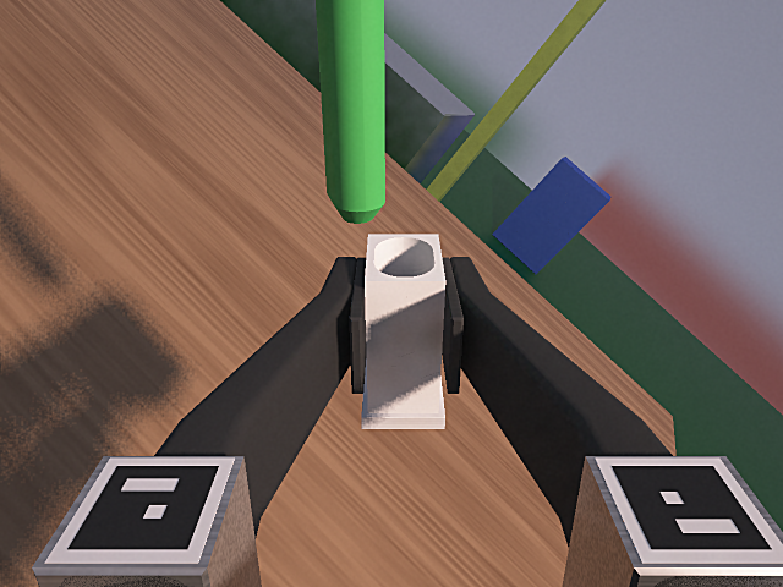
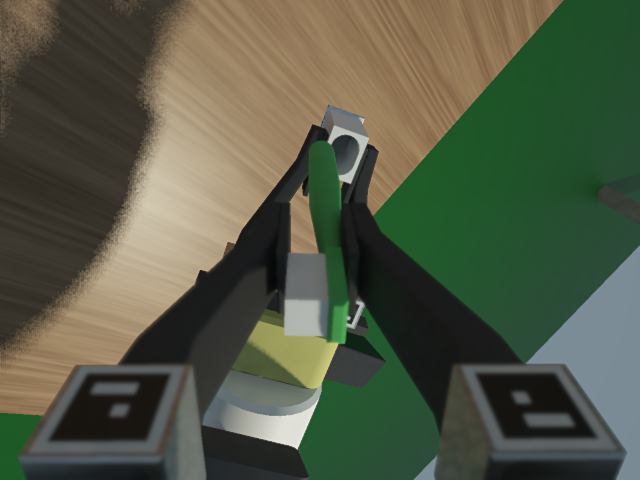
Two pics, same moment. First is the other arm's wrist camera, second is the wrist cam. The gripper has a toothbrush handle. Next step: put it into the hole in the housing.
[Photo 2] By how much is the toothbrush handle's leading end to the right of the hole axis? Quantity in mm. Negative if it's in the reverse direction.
-10
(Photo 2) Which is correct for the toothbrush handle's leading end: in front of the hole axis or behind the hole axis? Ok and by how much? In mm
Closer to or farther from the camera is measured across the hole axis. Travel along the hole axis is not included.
in front, 4 mm
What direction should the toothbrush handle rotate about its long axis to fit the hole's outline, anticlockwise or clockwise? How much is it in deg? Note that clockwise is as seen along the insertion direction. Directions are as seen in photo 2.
clockwise, 17°
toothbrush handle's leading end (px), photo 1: (355, 214)
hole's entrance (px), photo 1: (404, 256)
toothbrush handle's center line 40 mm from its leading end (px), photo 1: (349, 4)
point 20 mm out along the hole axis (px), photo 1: (405, 169)
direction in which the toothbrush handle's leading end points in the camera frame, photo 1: [0.00, 0.86, 0.51]
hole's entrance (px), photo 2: (342, 155)
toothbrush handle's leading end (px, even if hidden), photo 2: (320, 157)
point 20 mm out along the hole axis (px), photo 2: (345, 168)
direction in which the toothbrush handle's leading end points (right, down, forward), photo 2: [-0.03, -0.44, 0.90]
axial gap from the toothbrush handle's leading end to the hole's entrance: 11 mm
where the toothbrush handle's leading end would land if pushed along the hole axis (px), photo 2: (320, 150)
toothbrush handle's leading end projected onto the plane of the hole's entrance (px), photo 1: (357, 258)
